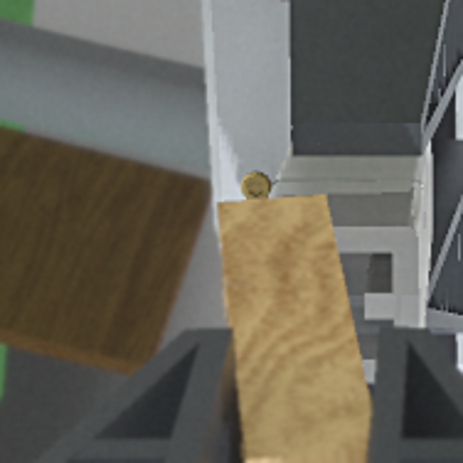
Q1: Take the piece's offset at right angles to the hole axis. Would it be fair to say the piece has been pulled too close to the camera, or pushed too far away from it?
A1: pulled

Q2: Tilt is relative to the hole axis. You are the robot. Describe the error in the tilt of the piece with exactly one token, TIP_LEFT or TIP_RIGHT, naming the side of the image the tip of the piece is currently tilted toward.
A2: TIP_LEFT

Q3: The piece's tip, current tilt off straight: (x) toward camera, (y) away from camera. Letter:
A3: x

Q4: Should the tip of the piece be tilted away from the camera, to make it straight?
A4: Yes

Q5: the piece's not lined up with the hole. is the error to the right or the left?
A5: to the left

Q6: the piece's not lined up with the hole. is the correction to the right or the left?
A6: to the right

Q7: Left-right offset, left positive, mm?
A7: 7.4 mm
